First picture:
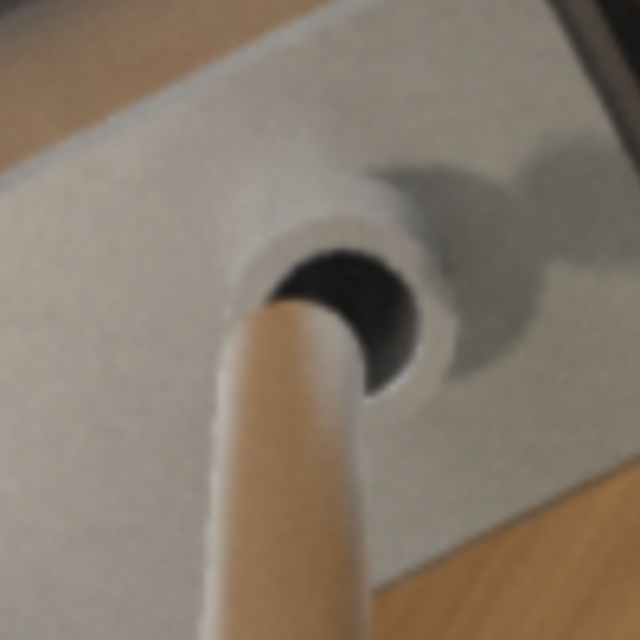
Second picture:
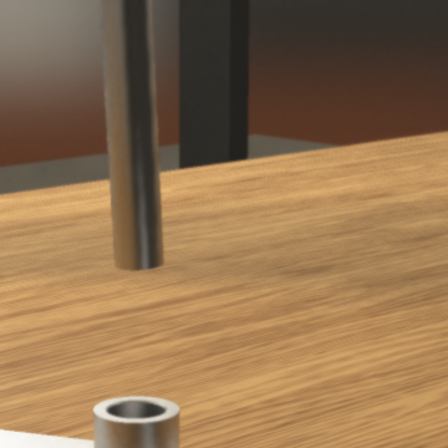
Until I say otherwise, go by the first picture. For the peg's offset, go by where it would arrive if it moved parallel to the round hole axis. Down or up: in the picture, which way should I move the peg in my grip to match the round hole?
down
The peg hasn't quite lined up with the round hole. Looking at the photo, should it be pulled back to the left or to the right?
It should be pulled back to the right.
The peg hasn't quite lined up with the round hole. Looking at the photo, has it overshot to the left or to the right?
It has overshot to the left.
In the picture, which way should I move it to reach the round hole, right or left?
right
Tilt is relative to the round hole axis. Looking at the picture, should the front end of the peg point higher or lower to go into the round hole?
lower
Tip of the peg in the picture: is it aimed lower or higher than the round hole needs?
higher
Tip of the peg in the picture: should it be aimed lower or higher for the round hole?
lower
